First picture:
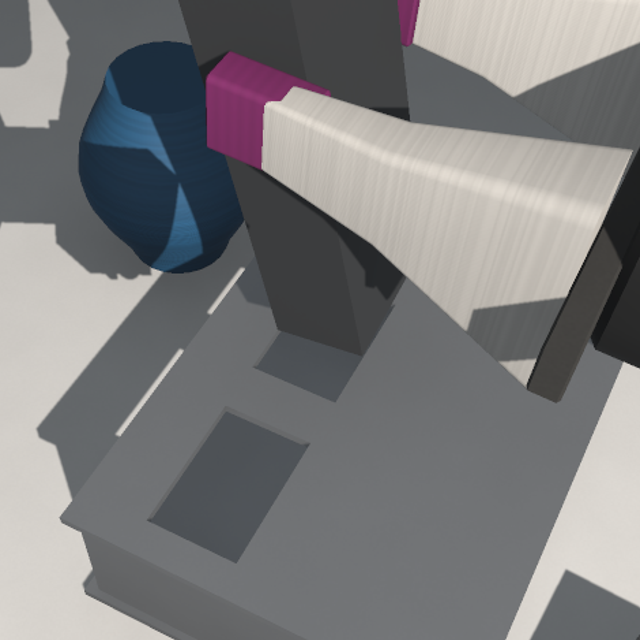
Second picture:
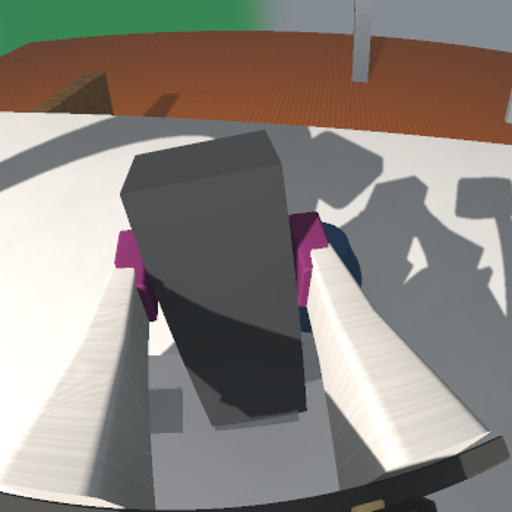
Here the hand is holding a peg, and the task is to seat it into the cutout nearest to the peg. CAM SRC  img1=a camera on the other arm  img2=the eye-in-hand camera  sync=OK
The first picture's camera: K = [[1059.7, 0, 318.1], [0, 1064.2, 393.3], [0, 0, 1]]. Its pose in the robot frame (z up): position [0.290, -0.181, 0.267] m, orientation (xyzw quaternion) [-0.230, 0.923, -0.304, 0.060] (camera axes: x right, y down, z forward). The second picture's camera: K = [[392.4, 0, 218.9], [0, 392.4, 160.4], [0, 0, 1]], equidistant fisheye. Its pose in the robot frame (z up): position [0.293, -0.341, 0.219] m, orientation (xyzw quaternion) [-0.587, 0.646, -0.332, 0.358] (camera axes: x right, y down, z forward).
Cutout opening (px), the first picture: (325, 335)
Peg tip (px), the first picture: (351, 287)
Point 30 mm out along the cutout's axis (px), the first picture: (329, 259)
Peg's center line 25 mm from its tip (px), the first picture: (338, 219)
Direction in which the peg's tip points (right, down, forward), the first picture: [0.15, 0.56, 0.81]
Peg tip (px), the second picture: (256, 396)
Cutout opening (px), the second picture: (254, 402)
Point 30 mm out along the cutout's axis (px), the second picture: (254, 375)
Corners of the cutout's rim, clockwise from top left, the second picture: (211, 384), (291, 375), (300, 420), (214, 430)
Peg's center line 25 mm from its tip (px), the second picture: (247, 361)
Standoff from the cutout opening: 22.8 mm
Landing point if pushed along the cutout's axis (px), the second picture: (256, 415)
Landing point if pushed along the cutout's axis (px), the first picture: (347, 344)
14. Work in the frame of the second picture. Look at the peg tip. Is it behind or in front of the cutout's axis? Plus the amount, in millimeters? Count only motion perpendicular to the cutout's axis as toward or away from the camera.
In front, 6.5 mm
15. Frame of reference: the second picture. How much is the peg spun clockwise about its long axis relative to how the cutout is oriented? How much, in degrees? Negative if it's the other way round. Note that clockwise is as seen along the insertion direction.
0
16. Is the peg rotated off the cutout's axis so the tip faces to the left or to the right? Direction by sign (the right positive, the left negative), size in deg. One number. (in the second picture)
7
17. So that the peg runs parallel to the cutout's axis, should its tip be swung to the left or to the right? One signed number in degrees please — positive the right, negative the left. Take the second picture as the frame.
-7
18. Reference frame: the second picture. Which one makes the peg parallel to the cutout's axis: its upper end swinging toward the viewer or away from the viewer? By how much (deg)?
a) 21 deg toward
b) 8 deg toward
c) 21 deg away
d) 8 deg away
b
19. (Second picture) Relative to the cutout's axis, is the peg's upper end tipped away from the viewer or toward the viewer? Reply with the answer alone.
Away
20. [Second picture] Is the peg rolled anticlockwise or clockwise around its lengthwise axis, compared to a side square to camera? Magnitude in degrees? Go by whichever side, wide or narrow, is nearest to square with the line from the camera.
Clockwise, 5 deg
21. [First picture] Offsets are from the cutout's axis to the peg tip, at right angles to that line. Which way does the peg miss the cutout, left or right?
right
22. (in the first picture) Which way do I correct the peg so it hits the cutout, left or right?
left
